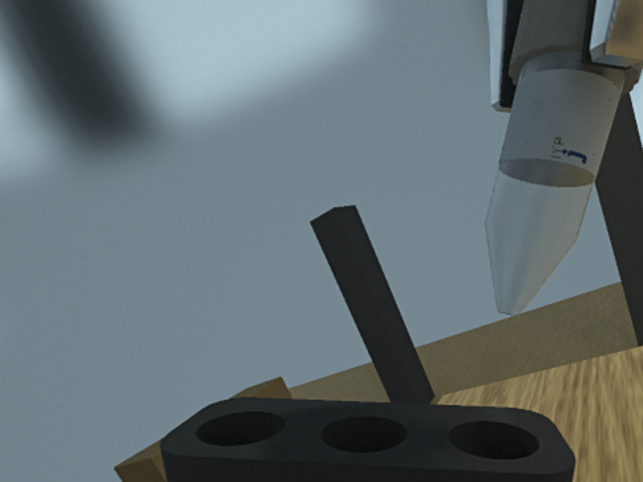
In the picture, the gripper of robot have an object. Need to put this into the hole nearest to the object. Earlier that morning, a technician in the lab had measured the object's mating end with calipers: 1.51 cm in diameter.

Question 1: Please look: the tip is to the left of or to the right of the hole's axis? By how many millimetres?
right, 0.6 mm
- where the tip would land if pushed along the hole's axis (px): [495, 438]
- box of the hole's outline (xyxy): [448, 421, 539, 459]
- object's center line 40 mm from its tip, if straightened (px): [535, 32]
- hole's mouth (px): [492, 438]
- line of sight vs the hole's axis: 65°
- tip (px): [507, 313]
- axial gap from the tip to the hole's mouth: 24.0 mm

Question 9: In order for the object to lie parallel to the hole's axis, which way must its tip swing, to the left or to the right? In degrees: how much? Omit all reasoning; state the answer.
right, 9°

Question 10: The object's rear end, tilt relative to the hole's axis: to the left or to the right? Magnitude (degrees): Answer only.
right, 9°
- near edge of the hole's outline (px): [490, 458]

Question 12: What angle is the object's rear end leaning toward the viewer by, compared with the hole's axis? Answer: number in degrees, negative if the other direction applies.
-6
